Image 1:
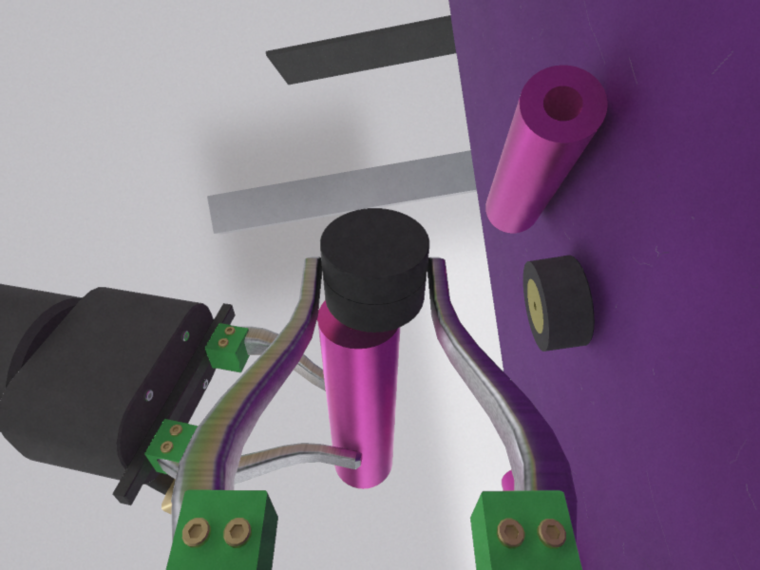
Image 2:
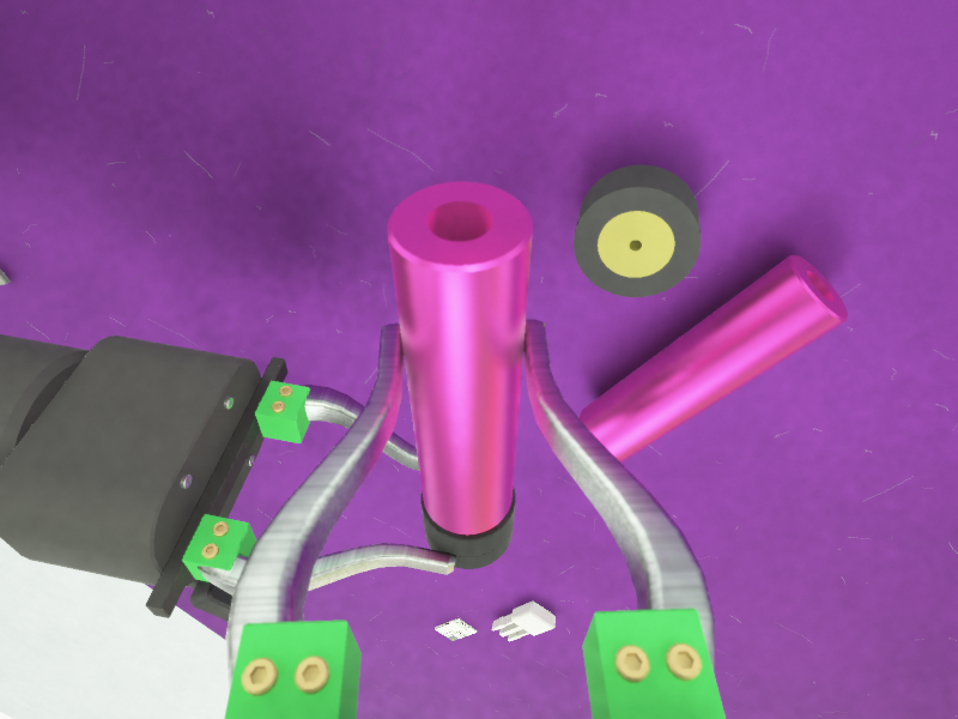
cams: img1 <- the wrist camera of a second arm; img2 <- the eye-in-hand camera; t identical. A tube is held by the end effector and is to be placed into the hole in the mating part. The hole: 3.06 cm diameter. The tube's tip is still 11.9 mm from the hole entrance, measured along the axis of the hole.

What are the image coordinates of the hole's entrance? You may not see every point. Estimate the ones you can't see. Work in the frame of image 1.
(374, 294)

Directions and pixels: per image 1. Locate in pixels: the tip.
(359, 315)

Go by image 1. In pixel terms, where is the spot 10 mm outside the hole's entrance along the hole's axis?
(374, 314)

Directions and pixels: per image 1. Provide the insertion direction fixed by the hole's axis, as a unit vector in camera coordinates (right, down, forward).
[0.00, -0.71, -0.70]

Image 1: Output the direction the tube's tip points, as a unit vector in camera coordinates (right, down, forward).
[0.00, -0.71, -0.70]

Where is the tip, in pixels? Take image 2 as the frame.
(467, 493)

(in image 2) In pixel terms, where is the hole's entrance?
(468, 495)

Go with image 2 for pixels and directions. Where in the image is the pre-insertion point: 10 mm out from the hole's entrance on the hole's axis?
(467, 481)

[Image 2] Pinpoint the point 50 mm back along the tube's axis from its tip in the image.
(465, 402)

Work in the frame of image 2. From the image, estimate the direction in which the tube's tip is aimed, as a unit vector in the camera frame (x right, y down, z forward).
[0.01, 0.66, 0.75]

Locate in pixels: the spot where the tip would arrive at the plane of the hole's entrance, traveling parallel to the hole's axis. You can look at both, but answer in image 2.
(468, 510)

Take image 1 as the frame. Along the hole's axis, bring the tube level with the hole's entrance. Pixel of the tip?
(358, 292)

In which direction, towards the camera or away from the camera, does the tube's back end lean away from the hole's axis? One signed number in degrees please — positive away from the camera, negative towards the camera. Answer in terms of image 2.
0

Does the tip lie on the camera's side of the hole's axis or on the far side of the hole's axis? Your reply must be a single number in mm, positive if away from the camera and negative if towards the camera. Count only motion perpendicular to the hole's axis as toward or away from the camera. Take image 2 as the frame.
-5.6

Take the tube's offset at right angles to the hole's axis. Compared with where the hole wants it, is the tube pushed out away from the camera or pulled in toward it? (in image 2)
Pulled in
